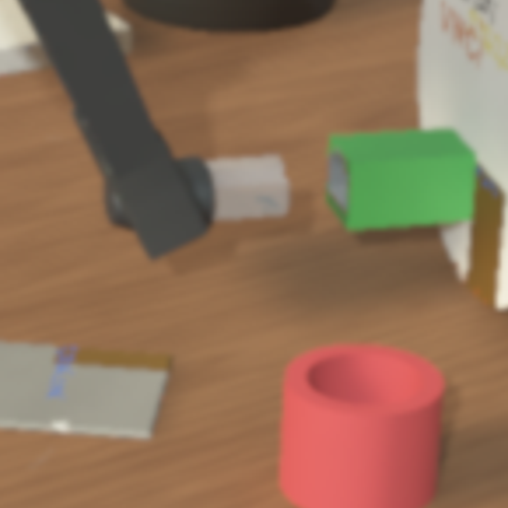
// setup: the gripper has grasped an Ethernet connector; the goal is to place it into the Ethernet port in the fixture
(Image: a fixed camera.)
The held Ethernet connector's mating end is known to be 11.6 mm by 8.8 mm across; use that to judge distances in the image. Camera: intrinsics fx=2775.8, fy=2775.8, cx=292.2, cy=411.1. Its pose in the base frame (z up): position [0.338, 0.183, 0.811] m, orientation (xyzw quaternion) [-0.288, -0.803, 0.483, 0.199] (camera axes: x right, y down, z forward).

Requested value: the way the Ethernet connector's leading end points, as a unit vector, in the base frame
[-0.91, 0.42, 0.01]

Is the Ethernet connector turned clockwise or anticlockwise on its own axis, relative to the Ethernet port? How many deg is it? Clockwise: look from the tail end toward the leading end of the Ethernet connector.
Can't tell exactly from this view: somewhere between 18° clockwise and 9° anticlockwise. I'd look again from closer, or from another side.

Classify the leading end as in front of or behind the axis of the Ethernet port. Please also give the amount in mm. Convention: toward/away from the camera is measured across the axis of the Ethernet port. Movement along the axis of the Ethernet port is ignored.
Unclear from this view: somewhere between 6 mm in front and 4 mm behind. I'd look again from closer, or from another side.

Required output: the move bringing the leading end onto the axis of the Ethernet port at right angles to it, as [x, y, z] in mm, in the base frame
[0.0, 0.0, 0.1]

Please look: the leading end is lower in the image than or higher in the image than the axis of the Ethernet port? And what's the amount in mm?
0 mm

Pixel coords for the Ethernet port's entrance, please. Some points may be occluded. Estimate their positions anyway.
(338, 182)

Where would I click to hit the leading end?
(280, 186)

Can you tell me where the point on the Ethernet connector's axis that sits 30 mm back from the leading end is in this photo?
(129, 198)

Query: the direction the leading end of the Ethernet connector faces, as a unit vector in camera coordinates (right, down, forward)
[0.96, -0.10, 0.26]

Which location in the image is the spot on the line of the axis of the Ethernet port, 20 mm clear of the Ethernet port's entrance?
(238, 189)

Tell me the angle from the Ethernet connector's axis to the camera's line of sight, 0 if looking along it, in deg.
75°

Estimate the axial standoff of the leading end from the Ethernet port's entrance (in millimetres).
12 mm

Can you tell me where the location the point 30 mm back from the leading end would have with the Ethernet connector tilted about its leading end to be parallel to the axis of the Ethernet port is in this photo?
(129, 197)

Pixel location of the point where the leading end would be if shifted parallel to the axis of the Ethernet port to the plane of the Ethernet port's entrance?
(338, 182)
